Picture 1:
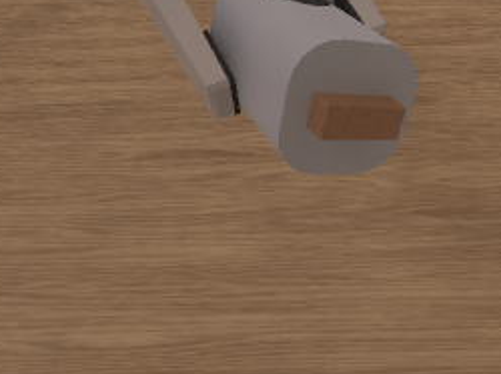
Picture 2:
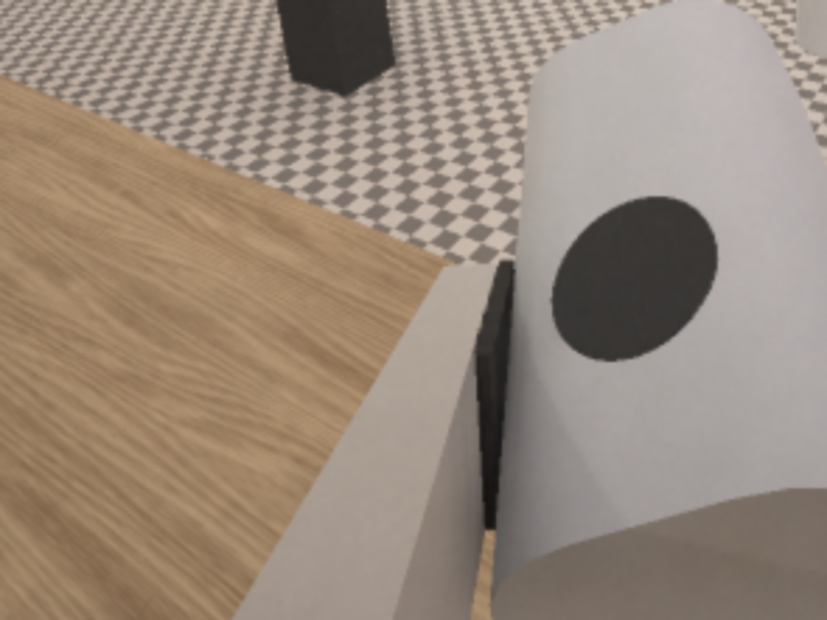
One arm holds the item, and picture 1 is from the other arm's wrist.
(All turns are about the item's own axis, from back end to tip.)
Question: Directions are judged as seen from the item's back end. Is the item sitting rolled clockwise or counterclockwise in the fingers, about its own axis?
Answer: counterclockwise

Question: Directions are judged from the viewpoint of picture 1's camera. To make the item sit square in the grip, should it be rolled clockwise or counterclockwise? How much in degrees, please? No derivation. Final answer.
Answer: 24° counterclockwise
